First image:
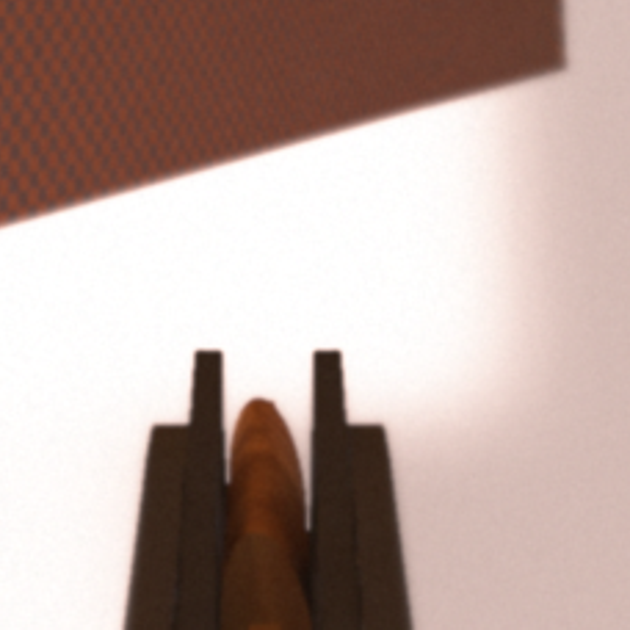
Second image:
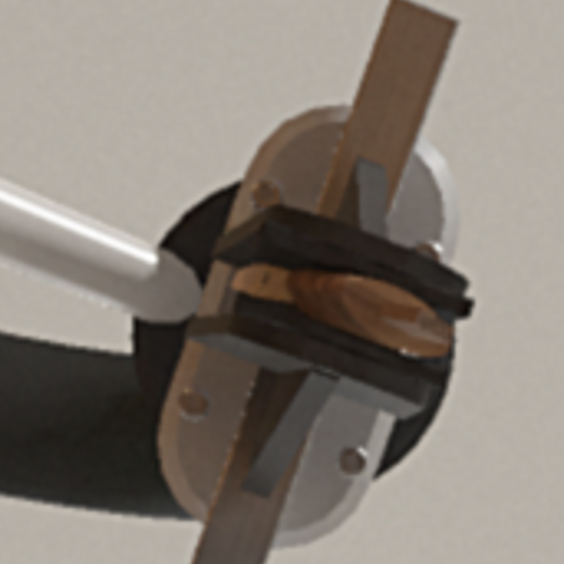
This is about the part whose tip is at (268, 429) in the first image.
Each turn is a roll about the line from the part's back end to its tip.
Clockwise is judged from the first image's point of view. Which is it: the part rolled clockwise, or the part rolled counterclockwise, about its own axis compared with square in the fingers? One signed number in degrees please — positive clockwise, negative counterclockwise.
-7

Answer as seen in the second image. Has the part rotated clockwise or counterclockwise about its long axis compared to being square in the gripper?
Clockwise
